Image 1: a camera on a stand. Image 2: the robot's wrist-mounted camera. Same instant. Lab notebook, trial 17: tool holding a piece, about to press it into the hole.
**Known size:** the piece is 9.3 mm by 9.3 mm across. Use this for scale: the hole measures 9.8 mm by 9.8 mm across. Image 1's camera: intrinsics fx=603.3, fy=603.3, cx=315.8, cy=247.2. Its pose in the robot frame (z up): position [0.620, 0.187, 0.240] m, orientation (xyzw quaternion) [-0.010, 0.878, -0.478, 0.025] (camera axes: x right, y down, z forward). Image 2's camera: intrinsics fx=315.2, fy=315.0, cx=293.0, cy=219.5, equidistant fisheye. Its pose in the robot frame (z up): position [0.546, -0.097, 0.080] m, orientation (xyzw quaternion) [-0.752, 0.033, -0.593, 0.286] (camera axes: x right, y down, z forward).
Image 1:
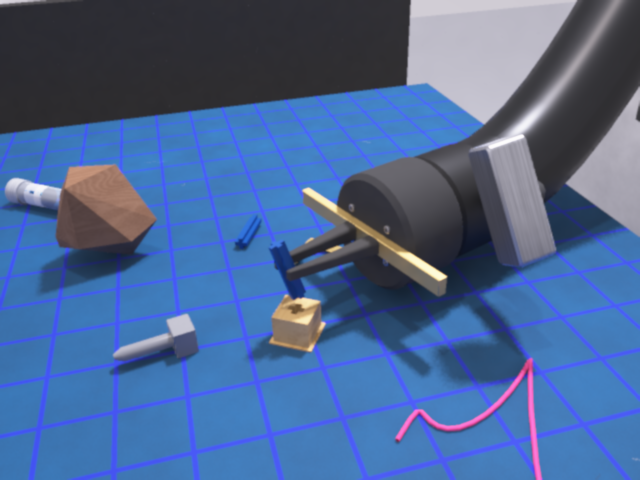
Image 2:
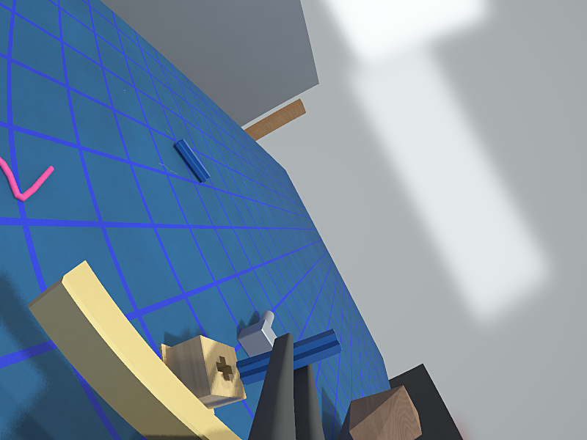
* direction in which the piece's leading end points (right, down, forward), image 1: [0.33, 0.83, 0.45]
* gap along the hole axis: 6.5 mm

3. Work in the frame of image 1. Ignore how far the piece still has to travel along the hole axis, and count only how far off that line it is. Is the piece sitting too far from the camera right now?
Yes

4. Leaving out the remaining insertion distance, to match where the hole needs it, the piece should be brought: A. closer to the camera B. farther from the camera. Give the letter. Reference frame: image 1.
A
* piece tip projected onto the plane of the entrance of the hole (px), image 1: x=299, y=304

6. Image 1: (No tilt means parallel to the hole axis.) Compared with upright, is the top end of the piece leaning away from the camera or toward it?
away

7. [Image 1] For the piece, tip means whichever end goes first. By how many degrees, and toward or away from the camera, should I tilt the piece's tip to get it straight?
5 degrees, away from the camera.
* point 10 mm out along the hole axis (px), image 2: x=246, y=360
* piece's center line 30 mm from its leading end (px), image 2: x=319, y=347
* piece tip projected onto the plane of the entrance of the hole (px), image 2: x=226, y=378
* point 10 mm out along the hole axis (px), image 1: x=295, y=295
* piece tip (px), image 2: x=240, y=373
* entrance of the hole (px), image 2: x=224, y=368
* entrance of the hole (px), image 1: x=296, y=308
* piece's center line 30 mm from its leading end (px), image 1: x=280, y=254
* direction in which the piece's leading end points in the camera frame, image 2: [-0.94, 0.31, -0.13]
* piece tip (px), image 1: x=298, y=295

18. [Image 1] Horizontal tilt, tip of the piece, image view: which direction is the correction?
Left

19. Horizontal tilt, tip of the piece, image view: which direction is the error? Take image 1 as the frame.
Right

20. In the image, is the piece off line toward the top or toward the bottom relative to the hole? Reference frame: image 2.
Toward the bottom

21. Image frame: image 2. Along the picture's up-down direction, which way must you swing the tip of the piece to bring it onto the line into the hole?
Downward

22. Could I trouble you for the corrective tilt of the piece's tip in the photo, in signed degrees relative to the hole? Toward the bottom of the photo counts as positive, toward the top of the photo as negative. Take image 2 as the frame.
+4°
